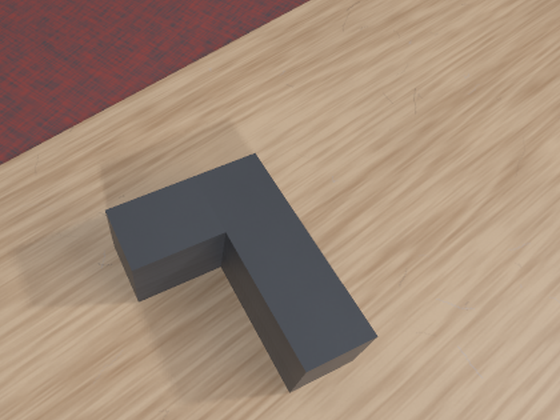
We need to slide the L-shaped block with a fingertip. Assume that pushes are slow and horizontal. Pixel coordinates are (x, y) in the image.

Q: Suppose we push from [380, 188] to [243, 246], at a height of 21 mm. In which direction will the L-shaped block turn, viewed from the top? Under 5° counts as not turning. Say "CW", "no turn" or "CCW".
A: no turn
